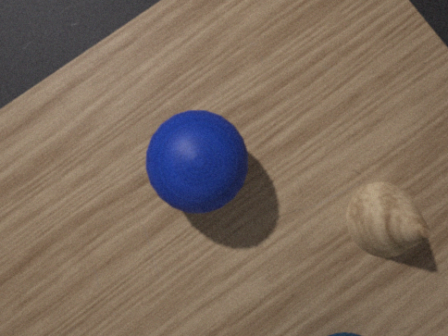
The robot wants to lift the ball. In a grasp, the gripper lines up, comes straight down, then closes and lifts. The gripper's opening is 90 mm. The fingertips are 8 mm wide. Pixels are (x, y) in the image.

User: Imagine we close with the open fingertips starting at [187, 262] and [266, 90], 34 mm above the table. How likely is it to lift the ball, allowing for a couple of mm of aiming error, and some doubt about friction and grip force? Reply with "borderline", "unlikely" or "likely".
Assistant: borderline
